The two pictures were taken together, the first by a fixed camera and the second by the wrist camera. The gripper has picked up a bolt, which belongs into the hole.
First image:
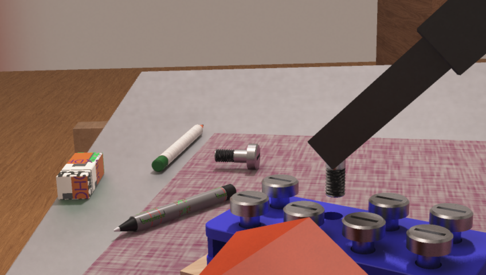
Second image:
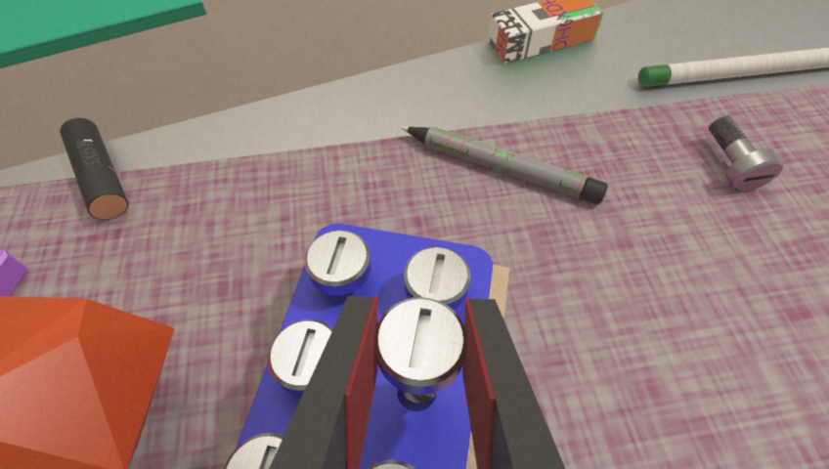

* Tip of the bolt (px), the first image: [335, 194]
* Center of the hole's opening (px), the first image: [331, 215]
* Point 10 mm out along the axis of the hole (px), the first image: [332, 196]
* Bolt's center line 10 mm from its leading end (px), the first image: [335, 175]
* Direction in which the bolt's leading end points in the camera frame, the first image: [0.02, 0.97, 0.26]
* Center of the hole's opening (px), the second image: [416, 390]
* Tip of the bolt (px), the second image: [419, 384]
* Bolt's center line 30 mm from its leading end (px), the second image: [420, 340]
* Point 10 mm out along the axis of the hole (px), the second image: [416, 379]
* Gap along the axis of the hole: 11.2 mm
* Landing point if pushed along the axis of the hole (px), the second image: [419, 396]
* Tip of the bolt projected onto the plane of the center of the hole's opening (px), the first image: [335, 215]
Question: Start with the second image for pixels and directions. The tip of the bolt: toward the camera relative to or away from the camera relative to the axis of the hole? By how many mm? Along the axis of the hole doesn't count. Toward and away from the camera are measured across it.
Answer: Toward, 1.4 mm
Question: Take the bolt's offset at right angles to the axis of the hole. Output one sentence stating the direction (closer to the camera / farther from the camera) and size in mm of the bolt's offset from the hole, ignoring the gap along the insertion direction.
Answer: The bolt is 1.4 mm closer to the camera.
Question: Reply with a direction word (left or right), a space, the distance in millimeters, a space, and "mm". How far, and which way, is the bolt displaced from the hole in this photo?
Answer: right 0.8 mm
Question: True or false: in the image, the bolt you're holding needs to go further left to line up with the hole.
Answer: True
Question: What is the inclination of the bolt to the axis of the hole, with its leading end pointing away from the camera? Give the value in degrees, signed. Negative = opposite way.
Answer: 0
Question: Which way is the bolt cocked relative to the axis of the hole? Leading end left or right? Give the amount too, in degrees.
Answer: 0°
